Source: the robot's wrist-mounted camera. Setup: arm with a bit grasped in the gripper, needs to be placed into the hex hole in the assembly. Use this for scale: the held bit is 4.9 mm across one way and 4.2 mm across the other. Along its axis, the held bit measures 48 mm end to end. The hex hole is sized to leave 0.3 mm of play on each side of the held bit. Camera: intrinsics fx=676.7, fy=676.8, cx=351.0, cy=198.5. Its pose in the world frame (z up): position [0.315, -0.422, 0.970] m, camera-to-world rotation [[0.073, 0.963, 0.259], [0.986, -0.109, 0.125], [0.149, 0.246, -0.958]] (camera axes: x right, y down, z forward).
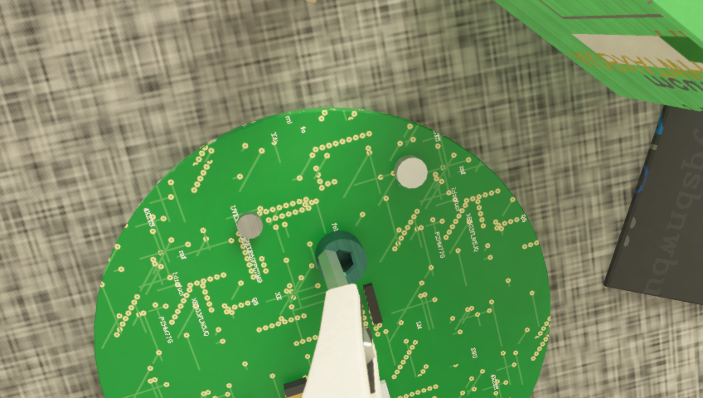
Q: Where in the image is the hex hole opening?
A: (342, 262)
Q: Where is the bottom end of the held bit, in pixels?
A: (327, 258)
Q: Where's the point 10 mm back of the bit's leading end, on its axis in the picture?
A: (333, 273)
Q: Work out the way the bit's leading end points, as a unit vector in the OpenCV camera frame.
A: [-0.15, -0.25, 0.96]
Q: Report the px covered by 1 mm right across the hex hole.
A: 4.3
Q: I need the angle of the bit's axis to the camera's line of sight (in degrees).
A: 20
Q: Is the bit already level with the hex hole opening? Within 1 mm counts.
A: Yes
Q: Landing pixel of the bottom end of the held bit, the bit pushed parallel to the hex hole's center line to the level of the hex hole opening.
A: (327, 258)
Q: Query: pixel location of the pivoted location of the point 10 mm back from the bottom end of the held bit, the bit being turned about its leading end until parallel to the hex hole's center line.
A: (333, 273)
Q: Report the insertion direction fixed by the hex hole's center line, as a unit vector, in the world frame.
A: [0.00, 0.00, -1.00]
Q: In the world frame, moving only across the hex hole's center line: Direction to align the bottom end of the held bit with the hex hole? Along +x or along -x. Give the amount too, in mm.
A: 1.5 mm +x
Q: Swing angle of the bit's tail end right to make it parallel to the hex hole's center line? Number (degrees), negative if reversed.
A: 0
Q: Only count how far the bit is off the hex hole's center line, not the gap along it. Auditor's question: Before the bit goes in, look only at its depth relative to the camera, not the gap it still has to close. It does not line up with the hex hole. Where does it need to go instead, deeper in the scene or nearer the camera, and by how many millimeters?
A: Deeper in the scene, 2.4 mm
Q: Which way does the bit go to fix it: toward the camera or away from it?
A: Away from the camera, 2.4 mm.
